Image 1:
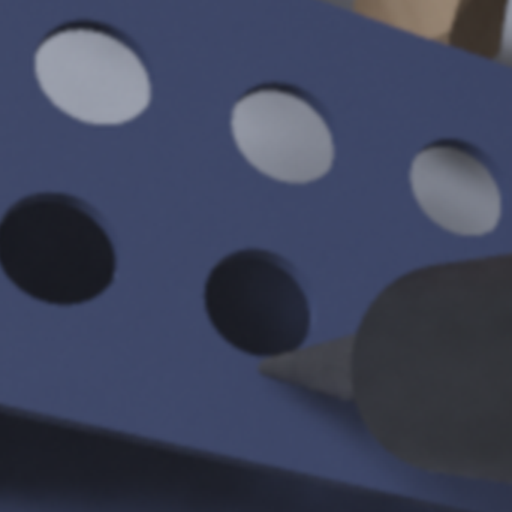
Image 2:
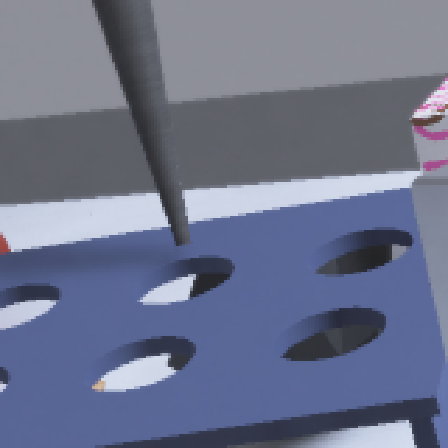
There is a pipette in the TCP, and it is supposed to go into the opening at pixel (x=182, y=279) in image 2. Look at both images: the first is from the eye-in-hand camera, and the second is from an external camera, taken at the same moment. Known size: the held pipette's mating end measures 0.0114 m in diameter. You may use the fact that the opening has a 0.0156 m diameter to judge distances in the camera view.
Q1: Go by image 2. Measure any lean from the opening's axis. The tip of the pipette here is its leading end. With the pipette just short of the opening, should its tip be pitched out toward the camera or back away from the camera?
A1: Back away from the camera
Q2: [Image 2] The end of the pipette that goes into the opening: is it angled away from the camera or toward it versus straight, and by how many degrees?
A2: Toward the camera, 20°
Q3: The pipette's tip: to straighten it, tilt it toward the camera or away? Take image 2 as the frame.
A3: Away, by 20°.
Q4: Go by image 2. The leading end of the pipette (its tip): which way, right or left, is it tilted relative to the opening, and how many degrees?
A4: Left, 2°
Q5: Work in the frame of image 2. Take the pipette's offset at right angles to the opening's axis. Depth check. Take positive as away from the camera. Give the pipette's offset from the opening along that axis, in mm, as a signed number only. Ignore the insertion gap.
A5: +9.7
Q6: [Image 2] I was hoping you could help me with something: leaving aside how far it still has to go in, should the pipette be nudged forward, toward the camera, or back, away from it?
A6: forward
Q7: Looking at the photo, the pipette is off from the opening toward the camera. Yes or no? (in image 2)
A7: No
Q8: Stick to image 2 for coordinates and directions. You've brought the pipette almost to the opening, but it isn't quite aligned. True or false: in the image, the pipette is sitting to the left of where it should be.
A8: False
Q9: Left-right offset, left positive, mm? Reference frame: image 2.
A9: -1.6 mm
